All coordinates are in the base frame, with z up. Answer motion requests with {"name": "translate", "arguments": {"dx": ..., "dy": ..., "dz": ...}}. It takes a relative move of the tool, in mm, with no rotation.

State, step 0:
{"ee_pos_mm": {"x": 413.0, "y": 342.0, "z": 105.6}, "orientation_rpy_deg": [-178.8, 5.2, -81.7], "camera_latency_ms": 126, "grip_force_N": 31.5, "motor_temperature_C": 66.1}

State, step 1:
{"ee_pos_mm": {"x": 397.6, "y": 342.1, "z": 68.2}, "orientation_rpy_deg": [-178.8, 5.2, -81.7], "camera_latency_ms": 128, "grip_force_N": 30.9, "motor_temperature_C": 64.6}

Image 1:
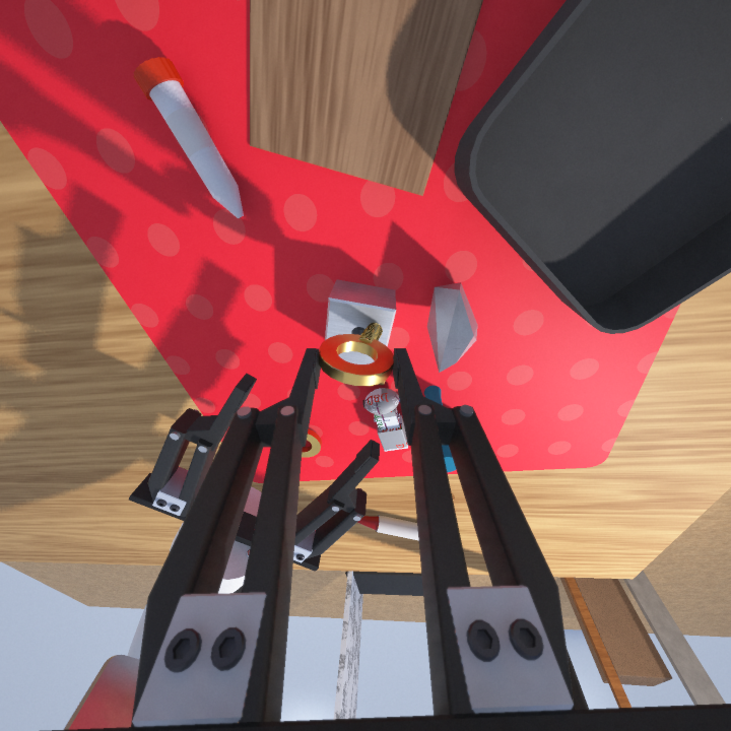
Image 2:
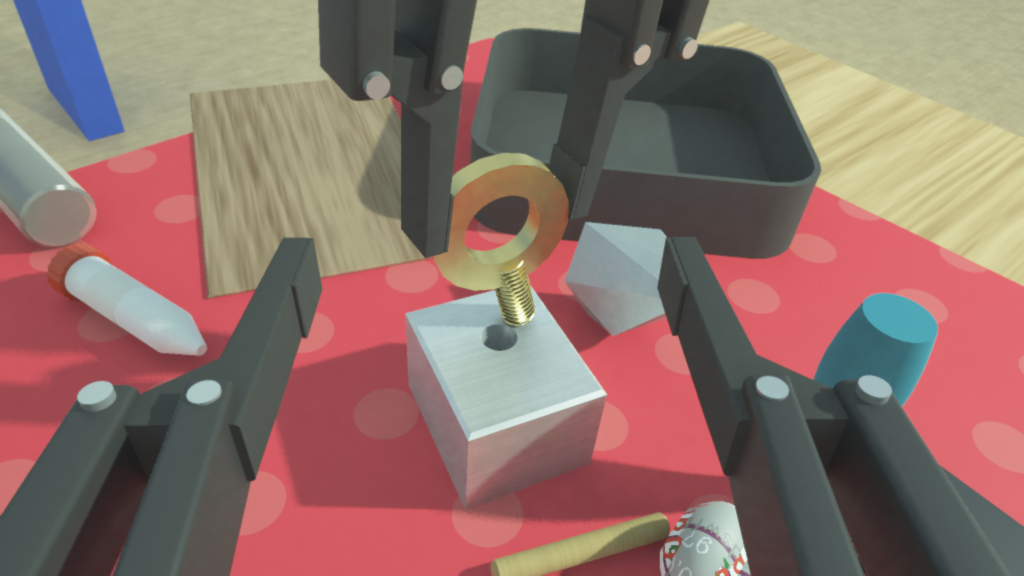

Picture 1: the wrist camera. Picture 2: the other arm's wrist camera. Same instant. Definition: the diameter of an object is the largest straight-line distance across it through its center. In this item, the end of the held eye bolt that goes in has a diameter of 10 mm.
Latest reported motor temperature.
64.6 C
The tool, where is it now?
{"x": 397.6, "y": 342.1, "z": 68.2}
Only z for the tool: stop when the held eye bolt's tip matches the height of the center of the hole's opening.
{"name": "translate", "arguments": {"dx": 0.0, "dy": 0.0, "dz": -1.2}}
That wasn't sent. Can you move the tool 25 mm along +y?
{"name": "translate", "arguments": {"dx": 0.0, "dy": 25.0, "dz": 0.0}}
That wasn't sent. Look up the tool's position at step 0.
{"x": 413.0, "y": 342.0, "z": 105.6}
